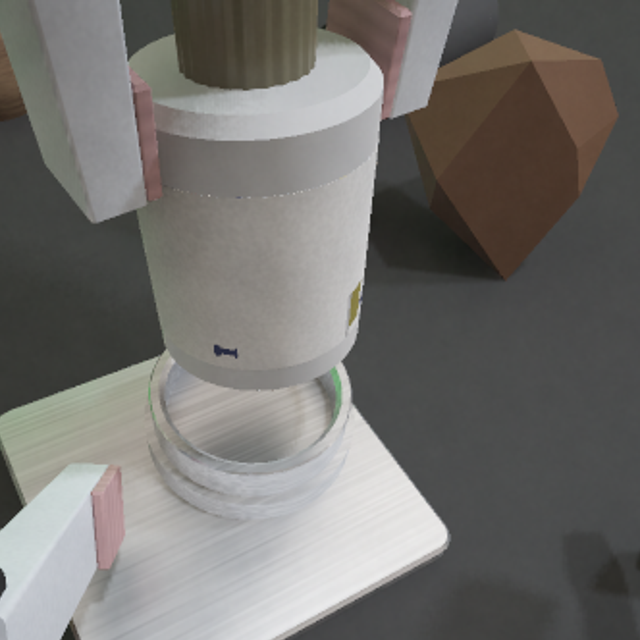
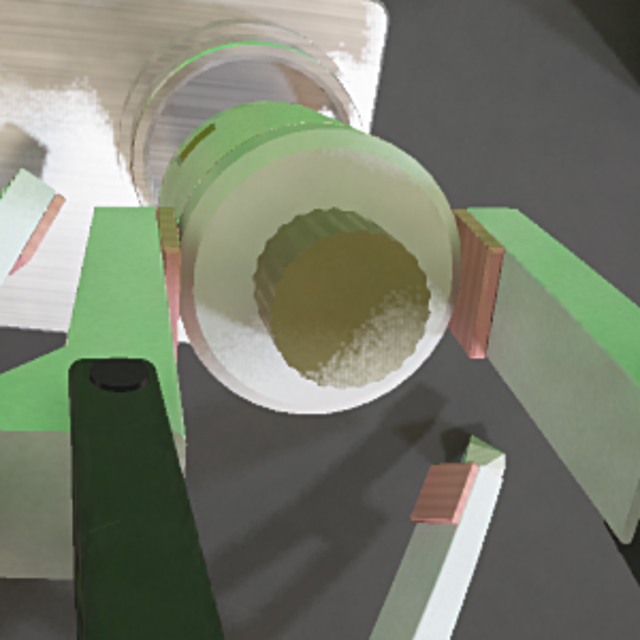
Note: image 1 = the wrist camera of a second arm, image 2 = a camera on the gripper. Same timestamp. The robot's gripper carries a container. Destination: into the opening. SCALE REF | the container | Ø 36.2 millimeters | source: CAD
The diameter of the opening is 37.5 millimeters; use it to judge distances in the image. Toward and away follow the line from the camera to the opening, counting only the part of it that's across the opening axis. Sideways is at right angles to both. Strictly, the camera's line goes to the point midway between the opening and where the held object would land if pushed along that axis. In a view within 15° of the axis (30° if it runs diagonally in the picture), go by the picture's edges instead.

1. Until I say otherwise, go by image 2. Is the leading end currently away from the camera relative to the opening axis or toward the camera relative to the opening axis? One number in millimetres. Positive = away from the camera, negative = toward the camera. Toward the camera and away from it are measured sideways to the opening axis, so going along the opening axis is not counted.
+2.1
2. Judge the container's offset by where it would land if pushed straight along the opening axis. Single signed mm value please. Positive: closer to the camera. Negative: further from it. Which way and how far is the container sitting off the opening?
-2.1
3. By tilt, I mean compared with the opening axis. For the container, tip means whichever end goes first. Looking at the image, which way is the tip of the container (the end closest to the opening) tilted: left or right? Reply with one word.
left
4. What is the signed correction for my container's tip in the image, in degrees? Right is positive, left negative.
4°
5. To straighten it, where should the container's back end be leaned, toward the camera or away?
It should be leaned away from the camera.
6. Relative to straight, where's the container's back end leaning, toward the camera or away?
It's leaning toward the camera.
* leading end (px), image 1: x=260, y=330
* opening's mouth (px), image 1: x=251, y=387
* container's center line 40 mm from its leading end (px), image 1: x=249, y=99
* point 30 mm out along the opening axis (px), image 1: x=255, y=279
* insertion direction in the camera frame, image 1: [-0.06, 0.52, 0.85]
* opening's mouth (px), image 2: x=250, y=160
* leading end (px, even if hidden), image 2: x=265, y=209
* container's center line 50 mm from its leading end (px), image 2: x=338, y=294
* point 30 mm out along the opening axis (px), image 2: x=277, y=216
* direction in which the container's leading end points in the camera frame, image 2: [-0.03, -0.19, 0.98]
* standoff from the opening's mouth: 19.7 mm
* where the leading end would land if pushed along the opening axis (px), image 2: x=249, y=173
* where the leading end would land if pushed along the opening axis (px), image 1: x=256, y=394
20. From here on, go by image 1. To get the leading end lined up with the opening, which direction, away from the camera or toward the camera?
away
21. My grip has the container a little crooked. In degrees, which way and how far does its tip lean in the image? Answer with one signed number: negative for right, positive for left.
-5°
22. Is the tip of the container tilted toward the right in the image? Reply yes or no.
yes
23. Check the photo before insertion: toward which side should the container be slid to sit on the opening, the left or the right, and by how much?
The left, 1.3 mm
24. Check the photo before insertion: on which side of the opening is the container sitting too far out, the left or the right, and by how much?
The right, 1.3 mm
